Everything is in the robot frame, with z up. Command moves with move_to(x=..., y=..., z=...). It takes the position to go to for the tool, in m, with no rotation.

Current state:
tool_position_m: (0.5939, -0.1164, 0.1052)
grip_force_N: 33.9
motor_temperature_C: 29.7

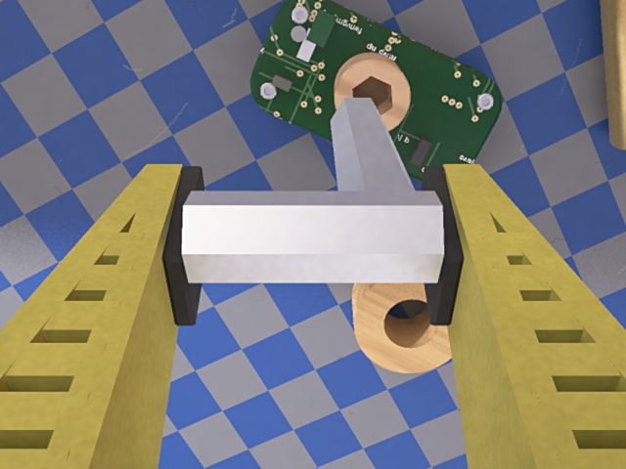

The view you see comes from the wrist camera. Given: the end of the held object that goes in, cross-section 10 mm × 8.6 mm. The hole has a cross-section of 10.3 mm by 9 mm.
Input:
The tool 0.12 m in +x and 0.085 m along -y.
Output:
move_to(x=0.7139, y=-0.2014, z=0.1052)
